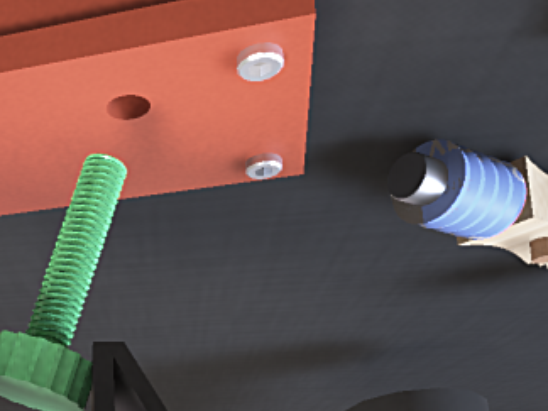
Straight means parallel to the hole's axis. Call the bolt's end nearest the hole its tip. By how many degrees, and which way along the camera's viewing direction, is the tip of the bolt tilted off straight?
4° away from the camera

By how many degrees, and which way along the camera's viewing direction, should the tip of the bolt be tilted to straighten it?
4° toward the camera

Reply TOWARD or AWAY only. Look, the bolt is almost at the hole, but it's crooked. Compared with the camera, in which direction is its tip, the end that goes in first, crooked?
AWAY

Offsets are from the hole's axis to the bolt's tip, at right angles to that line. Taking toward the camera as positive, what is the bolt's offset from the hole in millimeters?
6 mm

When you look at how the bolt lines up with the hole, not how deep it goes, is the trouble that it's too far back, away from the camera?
No

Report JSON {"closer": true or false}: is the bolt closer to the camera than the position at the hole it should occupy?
{"closer": true}

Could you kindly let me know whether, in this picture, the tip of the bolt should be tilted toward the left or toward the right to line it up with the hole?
The tip should be tilted toward the left.

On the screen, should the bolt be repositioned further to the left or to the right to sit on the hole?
It should be repositioned further to the right.

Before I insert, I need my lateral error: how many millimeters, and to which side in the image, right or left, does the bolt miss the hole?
3 mm, left

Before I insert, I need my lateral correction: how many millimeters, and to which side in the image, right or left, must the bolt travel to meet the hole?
3 mm, right
